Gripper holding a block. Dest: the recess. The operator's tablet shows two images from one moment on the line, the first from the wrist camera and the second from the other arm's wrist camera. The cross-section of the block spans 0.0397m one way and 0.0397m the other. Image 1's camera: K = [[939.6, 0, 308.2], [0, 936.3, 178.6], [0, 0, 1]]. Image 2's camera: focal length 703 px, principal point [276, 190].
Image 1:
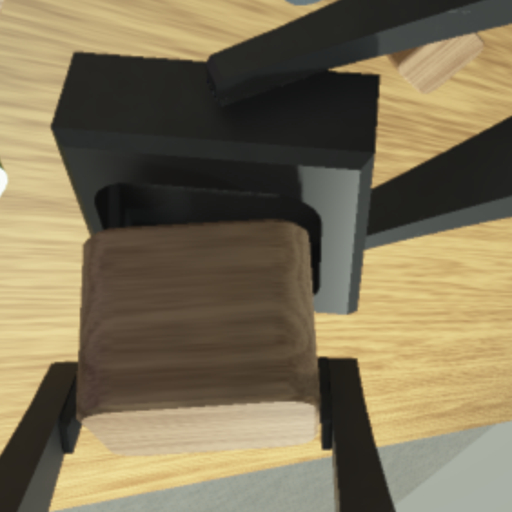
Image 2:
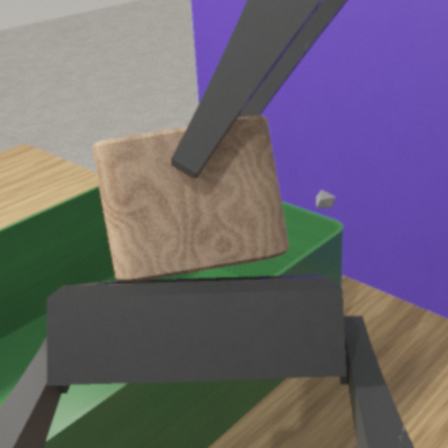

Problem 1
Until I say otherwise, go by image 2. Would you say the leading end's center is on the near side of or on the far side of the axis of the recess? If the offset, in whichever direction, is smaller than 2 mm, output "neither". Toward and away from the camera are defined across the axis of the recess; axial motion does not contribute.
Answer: neither

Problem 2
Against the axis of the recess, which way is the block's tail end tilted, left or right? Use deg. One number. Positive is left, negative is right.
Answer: 8.7

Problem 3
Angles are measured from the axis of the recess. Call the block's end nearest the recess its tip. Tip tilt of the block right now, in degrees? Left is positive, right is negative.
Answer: -8.7°

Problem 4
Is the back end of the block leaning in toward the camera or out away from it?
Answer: toward

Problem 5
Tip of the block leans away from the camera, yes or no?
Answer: Yes

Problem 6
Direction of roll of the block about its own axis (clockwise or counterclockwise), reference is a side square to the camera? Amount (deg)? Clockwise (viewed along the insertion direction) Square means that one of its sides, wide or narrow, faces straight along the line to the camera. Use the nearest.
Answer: clockwise, 5.9°
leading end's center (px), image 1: [203, 263]
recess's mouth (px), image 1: [213, 248]
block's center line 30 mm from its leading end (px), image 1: [206, 423]
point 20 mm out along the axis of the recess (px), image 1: [196, 342]
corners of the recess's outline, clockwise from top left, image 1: [85, 178], [323, 198], [319, 306], [123, 288]
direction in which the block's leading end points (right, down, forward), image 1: [-0.07, -0.89, 0.44]
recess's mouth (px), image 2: [195, 279]
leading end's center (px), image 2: [208, 257]
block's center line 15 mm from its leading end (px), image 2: [197, 197]
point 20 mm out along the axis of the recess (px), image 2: [194, 197]
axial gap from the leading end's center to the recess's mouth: 0.0052 m
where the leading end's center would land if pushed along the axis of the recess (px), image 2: [208, 279]
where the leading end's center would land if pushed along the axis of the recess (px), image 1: [207, 240]

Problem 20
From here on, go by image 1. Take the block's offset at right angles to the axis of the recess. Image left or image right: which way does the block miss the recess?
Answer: Image left

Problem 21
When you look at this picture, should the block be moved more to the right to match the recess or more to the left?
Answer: right

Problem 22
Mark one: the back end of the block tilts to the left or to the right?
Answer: right
